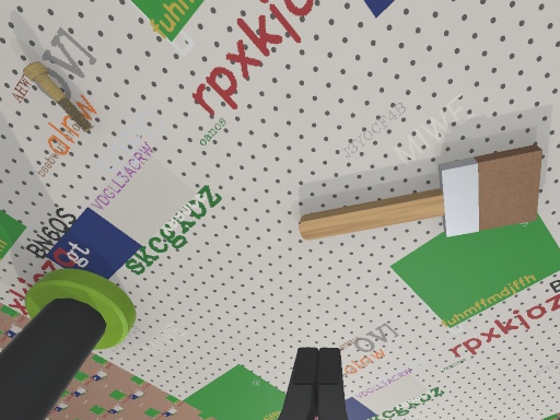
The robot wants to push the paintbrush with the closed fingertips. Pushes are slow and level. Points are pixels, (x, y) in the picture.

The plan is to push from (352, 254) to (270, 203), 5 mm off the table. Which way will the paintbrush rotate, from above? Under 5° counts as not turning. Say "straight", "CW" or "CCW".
CW
